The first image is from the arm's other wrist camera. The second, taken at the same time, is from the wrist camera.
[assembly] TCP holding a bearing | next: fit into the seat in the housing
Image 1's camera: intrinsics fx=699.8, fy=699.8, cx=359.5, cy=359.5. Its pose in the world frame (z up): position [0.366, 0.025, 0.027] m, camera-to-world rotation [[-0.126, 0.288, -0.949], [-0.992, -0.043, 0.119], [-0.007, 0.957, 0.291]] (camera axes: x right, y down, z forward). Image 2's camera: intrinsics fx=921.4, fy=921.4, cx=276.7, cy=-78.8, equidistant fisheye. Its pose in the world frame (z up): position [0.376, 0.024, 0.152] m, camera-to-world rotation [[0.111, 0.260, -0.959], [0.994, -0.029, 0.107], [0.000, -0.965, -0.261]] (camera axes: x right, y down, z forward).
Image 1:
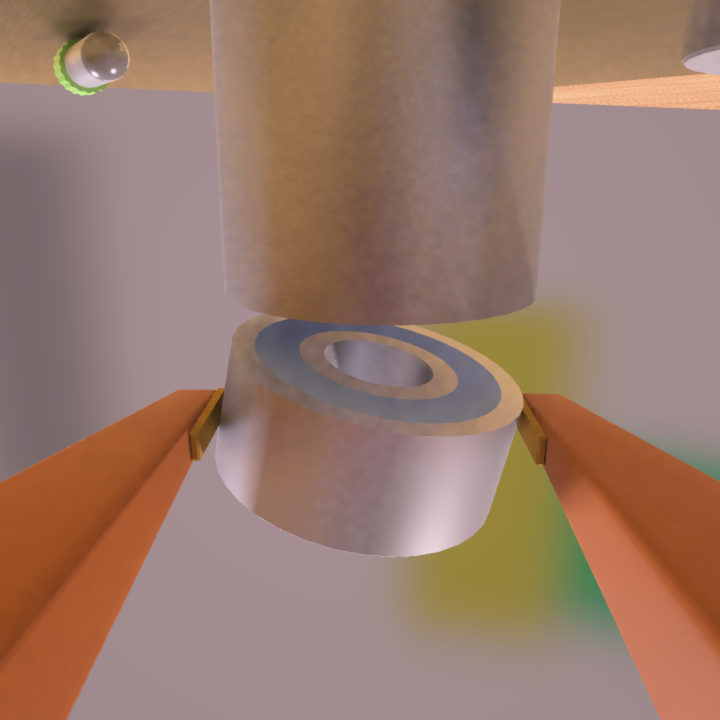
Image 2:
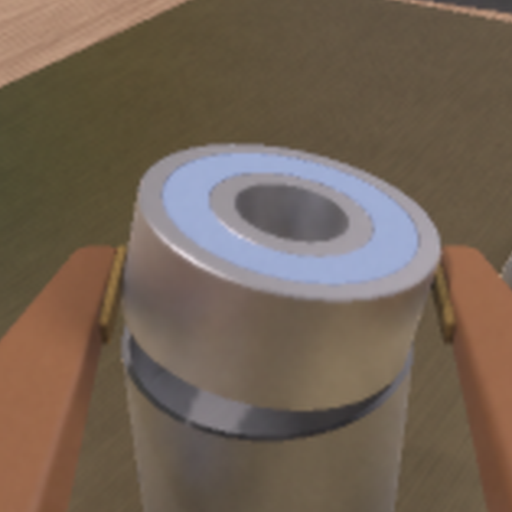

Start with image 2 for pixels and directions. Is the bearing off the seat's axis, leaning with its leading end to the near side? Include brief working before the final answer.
Leading end at (266, 315)
10 mm back along its center line: (279, 262)
If it were straight, that would be at (266, 264)
The difference has a component of 3.1 px to the far side
At about 3.88 px/mm, that's 3.1 / 3.88 = 0.8 mm
Its rear end leans asin(0.8 / 10) = 5° that way, so its leading end points to the near side
=> yes
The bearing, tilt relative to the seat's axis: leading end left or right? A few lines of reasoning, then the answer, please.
Leading end at (266, 315)
10 mm back along its center line: (279, 262)
If it were straight, that would be at (266, 264)
The difference has a component of 13.3 px right
At about 6.69 px/mm, that's 13.3 / 6.69 = 2.0 mm
Its rear end leans asin(2.0 / 10) = 12° that way, so its leading end points left
=> left
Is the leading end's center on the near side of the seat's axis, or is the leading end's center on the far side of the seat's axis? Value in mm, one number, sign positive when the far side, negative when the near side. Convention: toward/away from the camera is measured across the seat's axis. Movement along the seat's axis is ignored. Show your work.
Image 2: leading end at (266, 315), seat at (267, 337)
Image 1: leading end at (379, 362), seat at (379, 288)
Let g be the gap along the axis, d the offset away from image 2's camera, and s the offset to the right in image 2
s ≈ -0.1 mm
In image 2 it looks 3.5 mm out along the axis: 0.75 g + 0.66 d = 3.5
In image 1 it looks 11.3 mm out along the axis: 0.98 g - 0.19 d = 11.3
Solving: g = 10.3 mm, d = -6.4 mm
=> -6.4
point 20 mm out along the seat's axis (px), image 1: (377, 406)
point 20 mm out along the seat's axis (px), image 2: (266, 242)
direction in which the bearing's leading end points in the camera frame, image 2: [-0.20, 0.96, 0.18]
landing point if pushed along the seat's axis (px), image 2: (267, 362)
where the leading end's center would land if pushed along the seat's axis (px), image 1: (380, 296)
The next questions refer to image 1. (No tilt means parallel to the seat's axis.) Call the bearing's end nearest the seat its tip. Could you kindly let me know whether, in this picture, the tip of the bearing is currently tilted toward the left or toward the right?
The tip is tilted toward the right.
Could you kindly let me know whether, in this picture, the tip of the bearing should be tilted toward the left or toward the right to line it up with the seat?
The tip should be tilted toward the left.
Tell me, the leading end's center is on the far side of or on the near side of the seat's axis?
near side
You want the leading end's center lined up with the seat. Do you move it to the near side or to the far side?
far side
